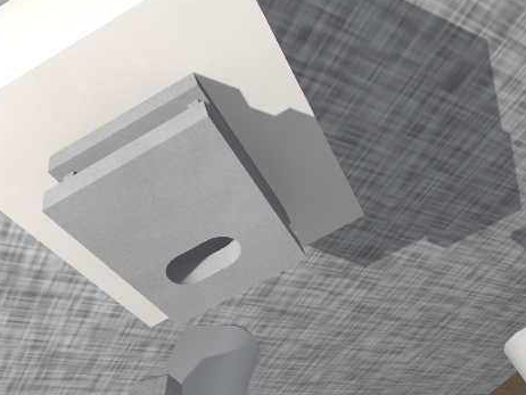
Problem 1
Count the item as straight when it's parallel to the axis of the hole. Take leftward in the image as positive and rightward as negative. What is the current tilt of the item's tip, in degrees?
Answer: -31°

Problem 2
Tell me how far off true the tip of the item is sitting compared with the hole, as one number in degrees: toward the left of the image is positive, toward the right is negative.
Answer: -31°

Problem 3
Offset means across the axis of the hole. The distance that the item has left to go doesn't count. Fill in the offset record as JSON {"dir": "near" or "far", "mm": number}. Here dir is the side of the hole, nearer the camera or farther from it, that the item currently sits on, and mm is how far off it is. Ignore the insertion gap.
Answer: {"dir": "near", "mm": 1.1}

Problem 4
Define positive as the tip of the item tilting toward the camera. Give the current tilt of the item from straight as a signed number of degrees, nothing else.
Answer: -11
